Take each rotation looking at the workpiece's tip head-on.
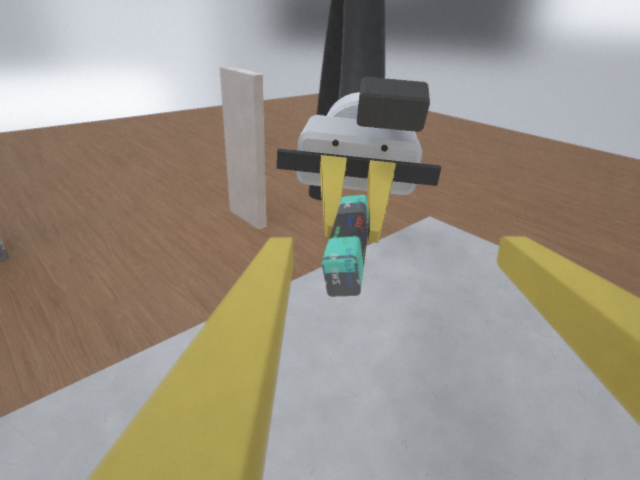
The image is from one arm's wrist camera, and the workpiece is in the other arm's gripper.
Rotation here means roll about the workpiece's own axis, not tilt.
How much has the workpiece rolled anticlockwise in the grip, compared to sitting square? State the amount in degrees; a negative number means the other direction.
13.7
